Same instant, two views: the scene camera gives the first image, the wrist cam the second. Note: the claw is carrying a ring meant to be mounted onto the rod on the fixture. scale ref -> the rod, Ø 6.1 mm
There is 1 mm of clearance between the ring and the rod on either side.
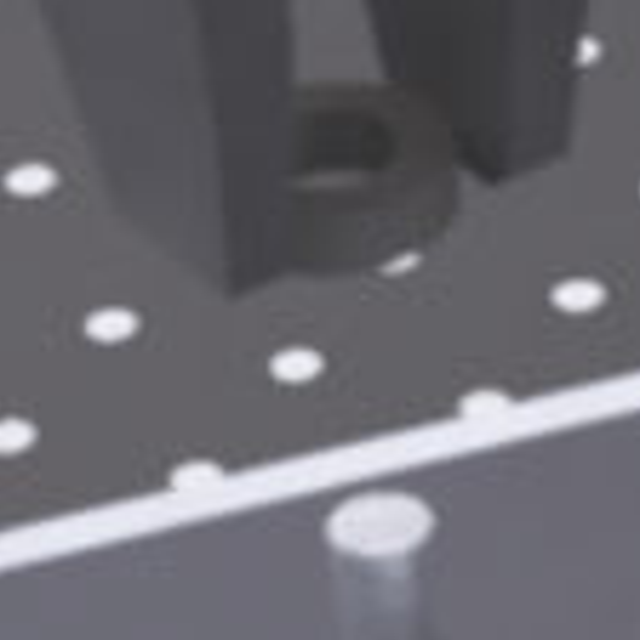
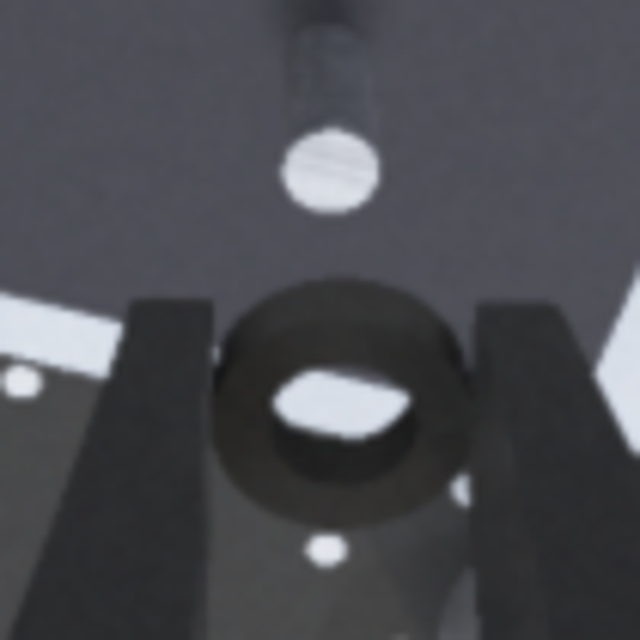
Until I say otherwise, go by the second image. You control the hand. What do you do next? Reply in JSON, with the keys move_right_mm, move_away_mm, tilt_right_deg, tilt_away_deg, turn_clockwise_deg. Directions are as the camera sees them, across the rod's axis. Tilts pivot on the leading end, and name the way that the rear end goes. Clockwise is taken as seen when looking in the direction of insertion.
{"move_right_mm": 0.0, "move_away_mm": 0.0, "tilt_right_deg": 0, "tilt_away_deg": 0, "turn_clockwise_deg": 0}
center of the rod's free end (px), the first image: [379, 524]
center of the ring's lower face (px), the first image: [335, 210]
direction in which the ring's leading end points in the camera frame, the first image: [0.02, 0.70, 0.72]
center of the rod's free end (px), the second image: [330, 172]
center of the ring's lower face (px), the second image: [340, 380]
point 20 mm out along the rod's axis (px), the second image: [339, 363]
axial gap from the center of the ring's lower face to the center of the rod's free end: 21.6 mm
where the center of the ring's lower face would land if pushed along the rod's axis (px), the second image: [330, 172]
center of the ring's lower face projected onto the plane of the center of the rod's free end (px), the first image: [379, 524]
